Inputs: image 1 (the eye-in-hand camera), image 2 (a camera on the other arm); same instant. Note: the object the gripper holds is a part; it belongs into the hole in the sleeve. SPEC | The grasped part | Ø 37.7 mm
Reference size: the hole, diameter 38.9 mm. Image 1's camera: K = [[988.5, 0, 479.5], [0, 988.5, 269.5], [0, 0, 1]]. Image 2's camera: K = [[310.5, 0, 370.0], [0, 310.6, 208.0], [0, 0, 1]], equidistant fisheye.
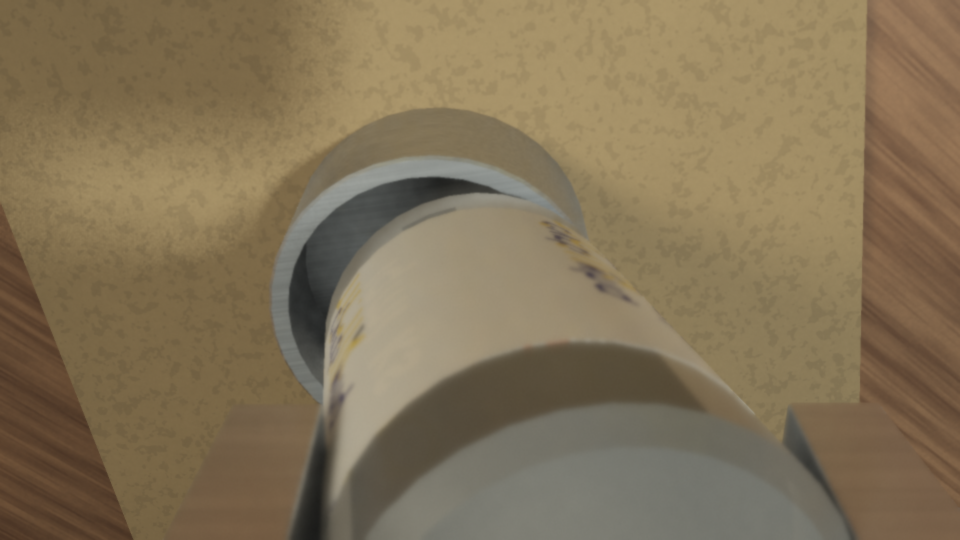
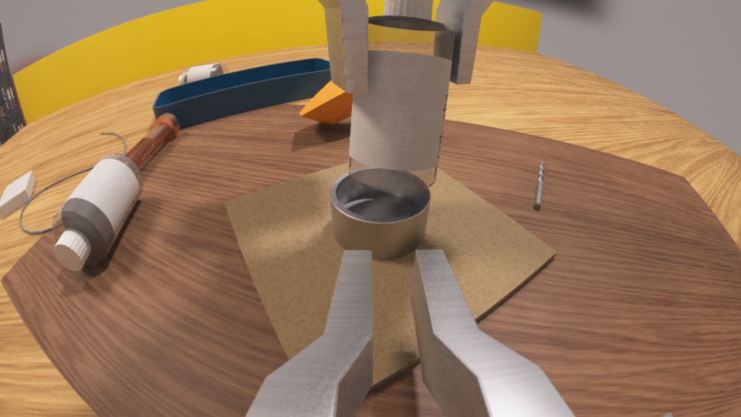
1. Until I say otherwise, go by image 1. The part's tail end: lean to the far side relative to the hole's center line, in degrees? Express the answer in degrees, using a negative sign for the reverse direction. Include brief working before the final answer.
Leading end at (473, 333)
30 mm back along its center line: (514, 439)
If it were straight, that would be at (472, 481)
The difference has a component of 40.2 px to the near side
At about 8.14 px/mm, that's 40.2 / 8.14 = 4.9 mm
Its tail end leans asin(4.9 / 30) = 9° that way, so its leading end points to the far side
Answer: -9

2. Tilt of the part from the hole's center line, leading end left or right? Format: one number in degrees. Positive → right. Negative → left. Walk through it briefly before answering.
Leading end at (473, 333)
30 mm back along its center line: (514, 439)
If it were straight, that would be at (472, 481)
The difference has a component of 39.7 px right
At about 9.98 px/mm, that's 39.7 / 9.98 = 4.0 mm
Its tail end leans asin(4.0 / 30) = 8° that way, so its leading end points left
Answer: -8
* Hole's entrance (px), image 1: (434, 313)
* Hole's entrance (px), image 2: (380, 190)
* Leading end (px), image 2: (391, 177)
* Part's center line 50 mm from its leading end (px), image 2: (403, 60)
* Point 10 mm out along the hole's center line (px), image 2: (381, 170)
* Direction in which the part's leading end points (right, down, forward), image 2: [-0.08, 0.90, 0.43]
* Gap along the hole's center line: 5.3 mm
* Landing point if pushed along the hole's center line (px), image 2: (391, 188)
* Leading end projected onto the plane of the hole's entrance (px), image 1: (474, 314)
